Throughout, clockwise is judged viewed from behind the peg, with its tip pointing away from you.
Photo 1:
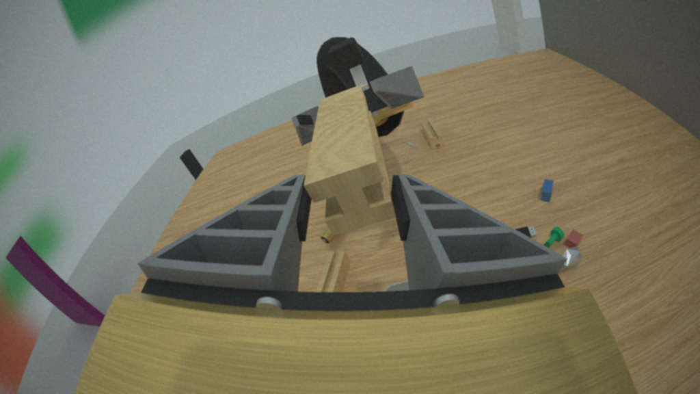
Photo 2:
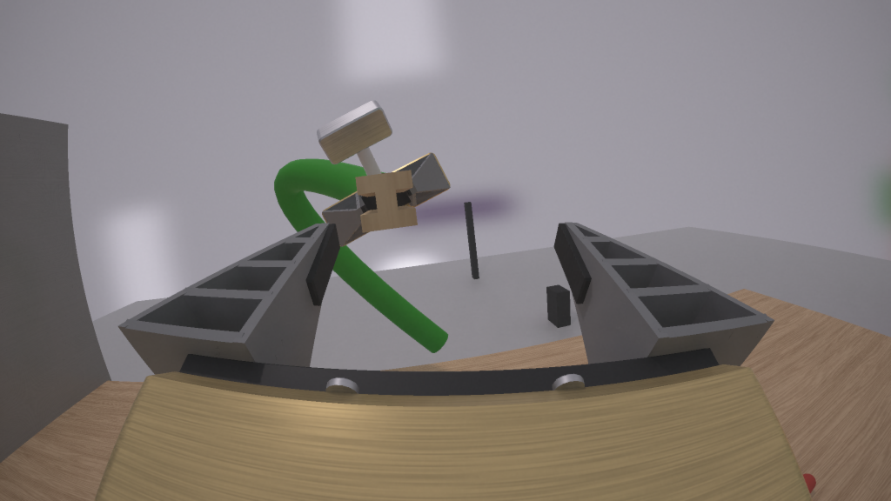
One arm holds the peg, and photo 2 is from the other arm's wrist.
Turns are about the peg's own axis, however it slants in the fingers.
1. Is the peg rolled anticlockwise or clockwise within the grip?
anticlockwise
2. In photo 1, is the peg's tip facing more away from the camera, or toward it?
away
